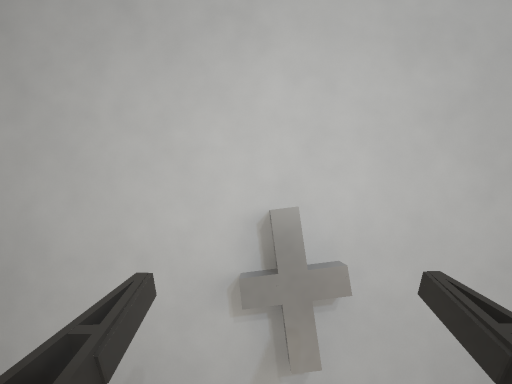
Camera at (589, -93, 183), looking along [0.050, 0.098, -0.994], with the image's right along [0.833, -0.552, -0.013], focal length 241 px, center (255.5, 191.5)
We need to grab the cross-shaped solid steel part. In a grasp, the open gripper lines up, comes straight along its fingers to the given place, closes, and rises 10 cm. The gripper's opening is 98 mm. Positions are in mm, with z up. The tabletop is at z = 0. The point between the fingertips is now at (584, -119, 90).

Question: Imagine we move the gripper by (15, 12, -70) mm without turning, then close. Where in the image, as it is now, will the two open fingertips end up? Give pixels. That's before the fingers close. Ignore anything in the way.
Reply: (209, 227) and (356, 226)

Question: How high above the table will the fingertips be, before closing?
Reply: 21 mm

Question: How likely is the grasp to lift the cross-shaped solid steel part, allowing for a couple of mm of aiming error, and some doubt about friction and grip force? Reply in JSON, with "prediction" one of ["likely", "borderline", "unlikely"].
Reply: {"prediction": "borderline"}
